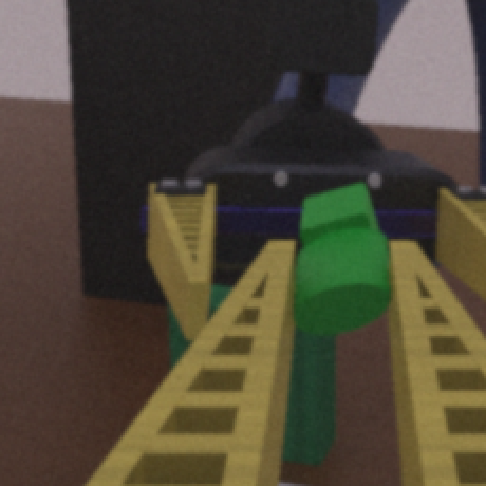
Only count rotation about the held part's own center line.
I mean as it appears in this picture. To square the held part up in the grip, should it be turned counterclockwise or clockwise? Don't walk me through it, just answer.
Clockwise
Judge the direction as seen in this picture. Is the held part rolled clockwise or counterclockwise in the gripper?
Counterclockwise
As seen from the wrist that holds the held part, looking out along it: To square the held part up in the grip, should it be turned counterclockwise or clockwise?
Clockwise
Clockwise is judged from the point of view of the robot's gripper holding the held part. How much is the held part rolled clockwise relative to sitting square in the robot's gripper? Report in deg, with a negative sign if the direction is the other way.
-16
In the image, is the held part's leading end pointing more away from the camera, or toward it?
Away
